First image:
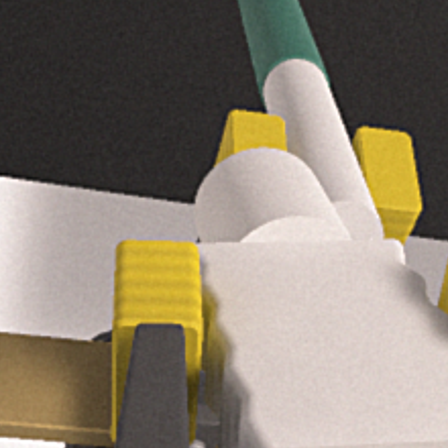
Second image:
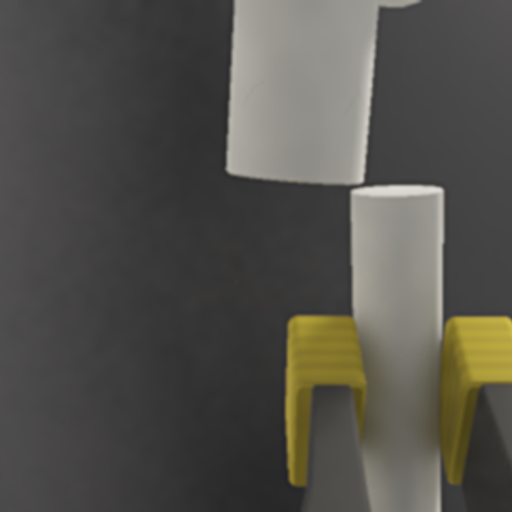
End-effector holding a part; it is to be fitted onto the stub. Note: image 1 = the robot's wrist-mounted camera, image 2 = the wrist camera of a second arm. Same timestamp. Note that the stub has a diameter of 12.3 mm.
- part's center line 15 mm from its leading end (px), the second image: (302, 61)
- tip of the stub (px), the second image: (396, 190)
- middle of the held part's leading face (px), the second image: (294, 177)
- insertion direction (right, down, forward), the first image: [-0.05, -0.52, 0.85]
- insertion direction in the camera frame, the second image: [0.03, 0.95, 0.32]
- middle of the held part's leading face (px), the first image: (258, 208)
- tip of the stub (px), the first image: (341, 239)
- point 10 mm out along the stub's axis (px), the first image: (351, 269)

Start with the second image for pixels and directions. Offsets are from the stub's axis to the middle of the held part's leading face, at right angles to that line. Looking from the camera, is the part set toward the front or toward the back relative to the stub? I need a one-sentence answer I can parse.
It is set toward the back.

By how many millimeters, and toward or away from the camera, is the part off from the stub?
2.5 mm away from the camera.
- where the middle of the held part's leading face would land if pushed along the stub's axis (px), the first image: (257, 203)
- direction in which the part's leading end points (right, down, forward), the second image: [-0.08, 0.95, 0.29]
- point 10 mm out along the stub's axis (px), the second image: (396, 113)
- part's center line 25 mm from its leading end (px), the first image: (294, 288)
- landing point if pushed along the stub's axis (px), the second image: (295, 191)

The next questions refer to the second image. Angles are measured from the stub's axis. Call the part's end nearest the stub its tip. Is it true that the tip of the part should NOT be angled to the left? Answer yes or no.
yes
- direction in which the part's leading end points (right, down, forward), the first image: [-0.16, -0.52, 0.84]

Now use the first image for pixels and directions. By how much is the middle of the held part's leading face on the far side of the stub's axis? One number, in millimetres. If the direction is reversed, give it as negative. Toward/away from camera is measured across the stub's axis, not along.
-9.1

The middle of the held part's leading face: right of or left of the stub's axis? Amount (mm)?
10.7 mm left
